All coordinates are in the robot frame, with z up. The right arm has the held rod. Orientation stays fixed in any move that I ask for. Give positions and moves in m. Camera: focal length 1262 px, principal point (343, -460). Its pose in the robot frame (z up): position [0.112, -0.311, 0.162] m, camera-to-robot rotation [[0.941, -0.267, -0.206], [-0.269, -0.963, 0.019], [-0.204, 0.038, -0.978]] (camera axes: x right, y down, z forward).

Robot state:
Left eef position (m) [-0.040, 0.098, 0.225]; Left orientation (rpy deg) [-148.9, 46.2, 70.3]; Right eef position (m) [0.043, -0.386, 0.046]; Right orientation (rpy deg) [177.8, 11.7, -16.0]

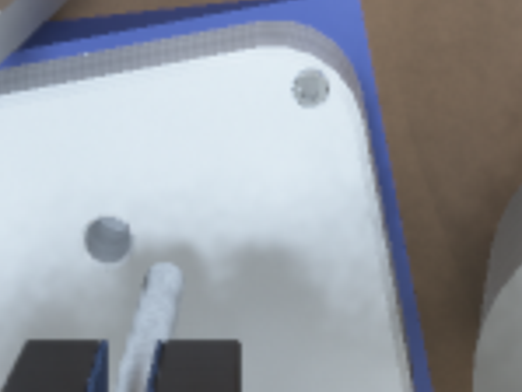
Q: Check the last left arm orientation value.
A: [-148.9, 46.2, 70.3]
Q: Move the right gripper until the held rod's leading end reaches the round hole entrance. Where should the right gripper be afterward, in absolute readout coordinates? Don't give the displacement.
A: [0.033, -0.384, 0.039]
